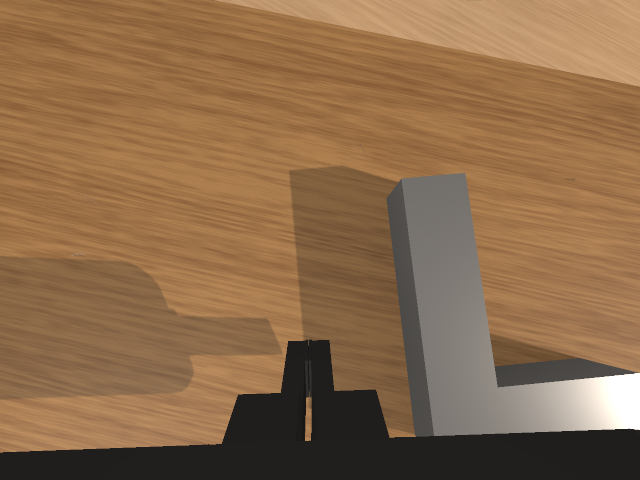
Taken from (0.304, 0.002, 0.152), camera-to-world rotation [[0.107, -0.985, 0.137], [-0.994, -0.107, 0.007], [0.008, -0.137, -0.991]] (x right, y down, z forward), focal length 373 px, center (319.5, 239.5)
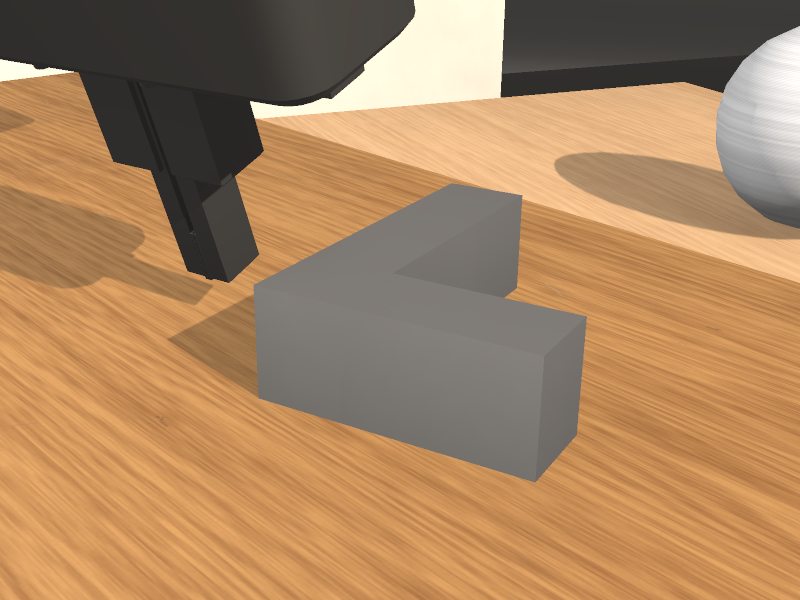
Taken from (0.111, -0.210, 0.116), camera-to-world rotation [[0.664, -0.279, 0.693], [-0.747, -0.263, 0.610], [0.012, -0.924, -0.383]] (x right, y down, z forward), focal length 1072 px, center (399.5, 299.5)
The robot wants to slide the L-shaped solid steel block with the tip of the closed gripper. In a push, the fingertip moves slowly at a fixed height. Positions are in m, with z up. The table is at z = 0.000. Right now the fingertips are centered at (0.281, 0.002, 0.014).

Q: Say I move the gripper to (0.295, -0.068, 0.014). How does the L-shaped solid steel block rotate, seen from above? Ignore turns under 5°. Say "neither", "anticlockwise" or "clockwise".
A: neither

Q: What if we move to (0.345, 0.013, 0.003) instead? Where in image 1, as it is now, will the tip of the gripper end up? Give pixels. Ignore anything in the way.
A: (301, 188)
